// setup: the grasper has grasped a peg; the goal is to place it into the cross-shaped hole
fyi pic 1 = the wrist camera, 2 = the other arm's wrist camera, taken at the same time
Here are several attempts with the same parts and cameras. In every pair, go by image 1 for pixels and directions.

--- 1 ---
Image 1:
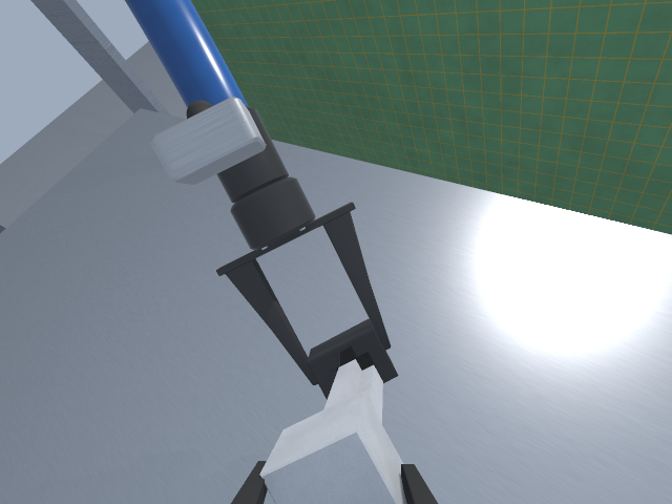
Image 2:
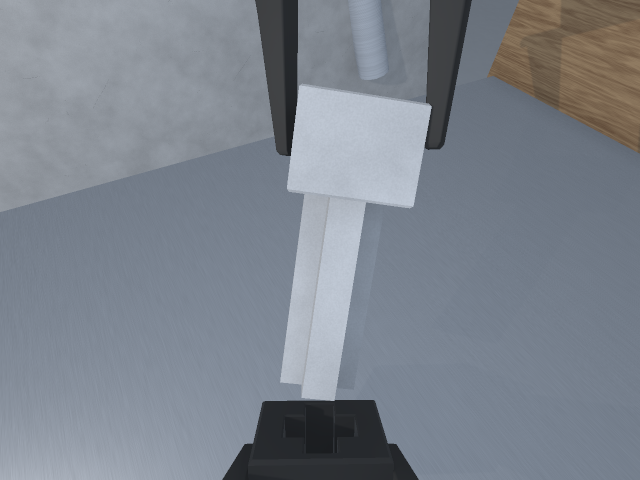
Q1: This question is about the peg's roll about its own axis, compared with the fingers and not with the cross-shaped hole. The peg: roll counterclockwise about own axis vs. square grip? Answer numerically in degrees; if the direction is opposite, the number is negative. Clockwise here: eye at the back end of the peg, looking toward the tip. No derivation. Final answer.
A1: 30
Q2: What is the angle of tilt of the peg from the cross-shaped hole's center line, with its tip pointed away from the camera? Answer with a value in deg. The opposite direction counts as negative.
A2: -1
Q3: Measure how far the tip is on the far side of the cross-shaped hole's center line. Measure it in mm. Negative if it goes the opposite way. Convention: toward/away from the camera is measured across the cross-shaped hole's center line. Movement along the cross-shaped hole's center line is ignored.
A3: 2.8
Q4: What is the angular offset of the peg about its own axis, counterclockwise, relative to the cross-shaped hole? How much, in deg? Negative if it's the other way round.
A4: 1
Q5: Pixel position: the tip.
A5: [358, 383]
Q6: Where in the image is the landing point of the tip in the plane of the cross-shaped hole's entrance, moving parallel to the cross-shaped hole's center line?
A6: [356, 373]

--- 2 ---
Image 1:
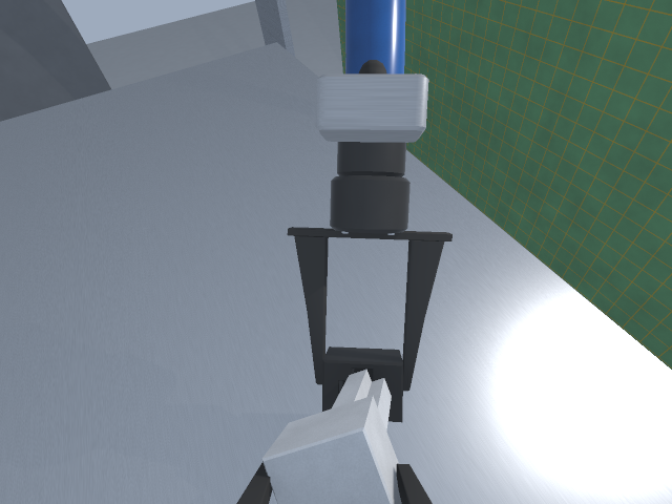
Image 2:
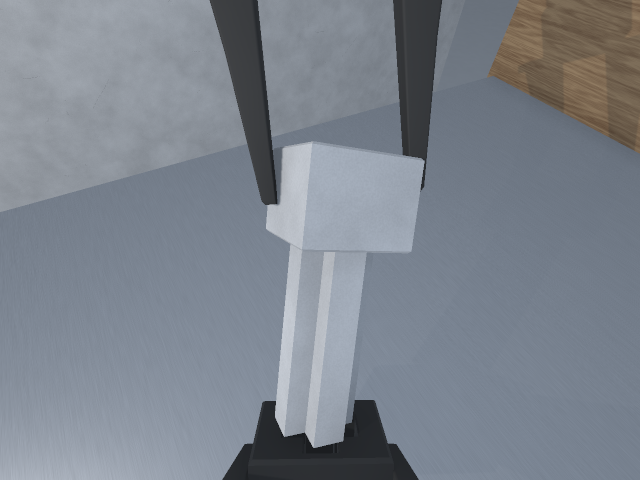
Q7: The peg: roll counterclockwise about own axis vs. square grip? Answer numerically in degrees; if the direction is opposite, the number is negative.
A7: 22
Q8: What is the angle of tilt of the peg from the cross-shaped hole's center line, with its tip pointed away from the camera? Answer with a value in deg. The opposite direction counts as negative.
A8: 1
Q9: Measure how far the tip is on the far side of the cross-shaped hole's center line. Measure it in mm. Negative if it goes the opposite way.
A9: 0.1
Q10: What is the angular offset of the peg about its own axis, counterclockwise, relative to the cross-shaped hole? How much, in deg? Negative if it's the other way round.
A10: 23
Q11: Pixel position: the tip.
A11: [366, 394]
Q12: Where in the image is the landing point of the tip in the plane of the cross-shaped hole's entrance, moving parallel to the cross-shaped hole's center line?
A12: [366, 392]

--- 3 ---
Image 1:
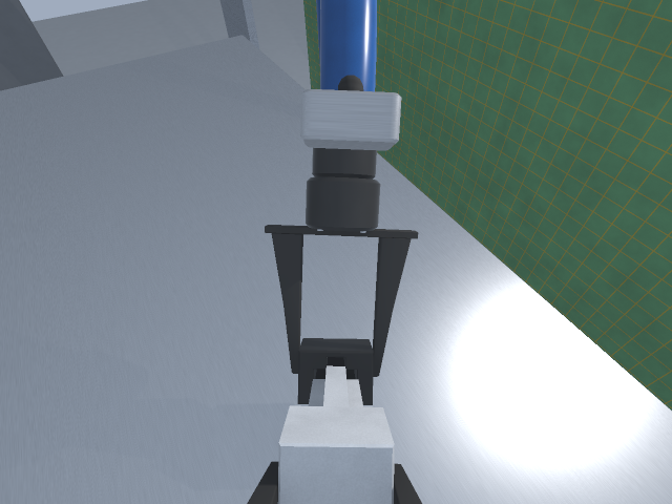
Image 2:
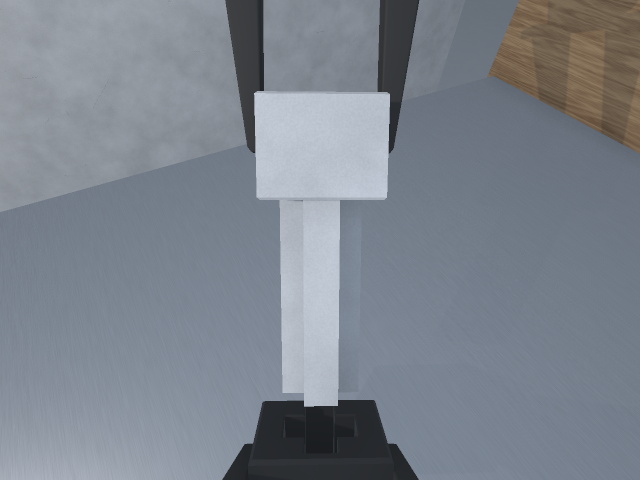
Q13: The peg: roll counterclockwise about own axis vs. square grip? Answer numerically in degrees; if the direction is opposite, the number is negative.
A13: 0
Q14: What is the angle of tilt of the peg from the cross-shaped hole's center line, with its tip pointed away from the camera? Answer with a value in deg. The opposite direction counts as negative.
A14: 0
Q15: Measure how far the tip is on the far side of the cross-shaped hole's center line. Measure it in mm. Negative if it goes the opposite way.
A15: 0.0
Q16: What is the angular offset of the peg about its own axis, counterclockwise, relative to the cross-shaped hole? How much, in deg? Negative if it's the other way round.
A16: 0
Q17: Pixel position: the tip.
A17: [335, 388]
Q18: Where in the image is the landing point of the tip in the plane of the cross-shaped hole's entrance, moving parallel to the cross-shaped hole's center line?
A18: [335, 379]
